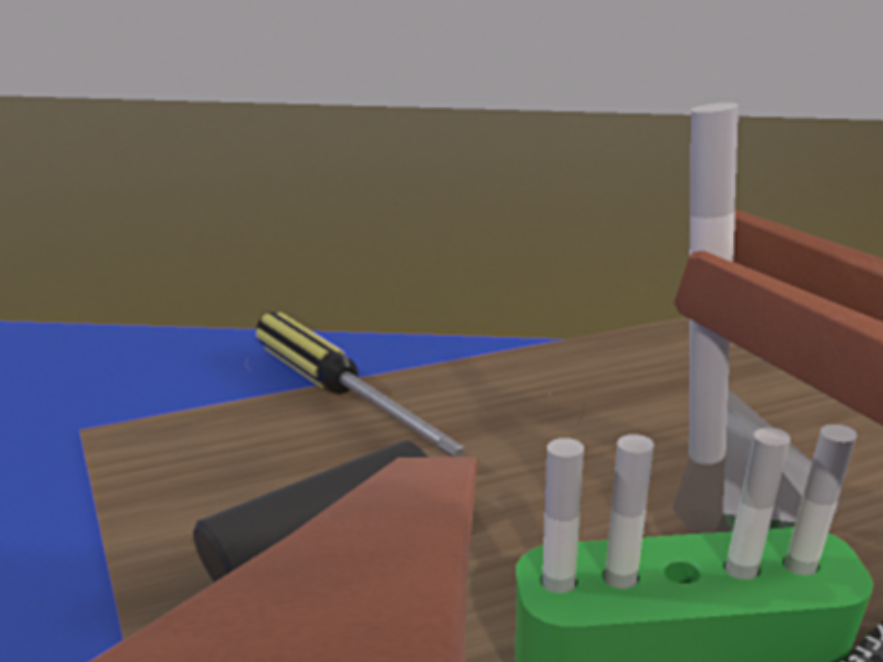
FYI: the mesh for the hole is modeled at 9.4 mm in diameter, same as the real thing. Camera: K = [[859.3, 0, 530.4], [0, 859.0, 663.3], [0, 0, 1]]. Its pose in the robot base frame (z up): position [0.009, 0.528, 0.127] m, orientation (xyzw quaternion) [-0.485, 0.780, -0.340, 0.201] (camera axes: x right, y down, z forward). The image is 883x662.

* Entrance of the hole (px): (681, 571)
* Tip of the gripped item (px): (707, 456)
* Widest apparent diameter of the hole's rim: 37 px
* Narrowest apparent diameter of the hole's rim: 22 px
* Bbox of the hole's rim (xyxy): [663, 560, 700, 582]
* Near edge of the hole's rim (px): (680, 582)
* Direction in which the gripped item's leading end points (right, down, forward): [0.11, 0.76, 0.65]
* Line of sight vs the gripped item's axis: 62.4 degrees
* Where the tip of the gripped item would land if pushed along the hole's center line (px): (686, 575)
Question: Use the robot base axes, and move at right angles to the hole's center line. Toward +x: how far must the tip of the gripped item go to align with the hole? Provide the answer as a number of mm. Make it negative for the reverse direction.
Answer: 2.0
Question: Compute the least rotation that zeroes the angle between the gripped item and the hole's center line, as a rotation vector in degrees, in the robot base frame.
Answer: [5, -6, 0]
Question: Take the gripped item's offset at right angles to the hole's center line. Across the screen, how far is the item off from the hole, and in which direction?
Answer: 1.2 mm to the right
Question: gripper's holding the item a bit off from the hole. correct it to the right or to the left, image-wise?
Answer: to the left
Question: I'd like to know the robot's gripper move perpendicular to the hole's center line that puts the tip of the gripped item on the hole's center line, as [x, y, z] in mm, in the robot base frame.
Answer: [2.0, 0.0, 0.0]
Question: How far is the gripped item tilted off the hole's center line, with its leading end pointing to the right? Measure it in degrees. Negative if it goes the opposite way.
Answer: 7.9
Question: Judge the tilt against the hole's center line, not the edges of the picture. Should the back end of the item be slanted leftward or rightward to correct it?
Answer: It should be slanted rightward.
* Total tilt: 8.0 degrees
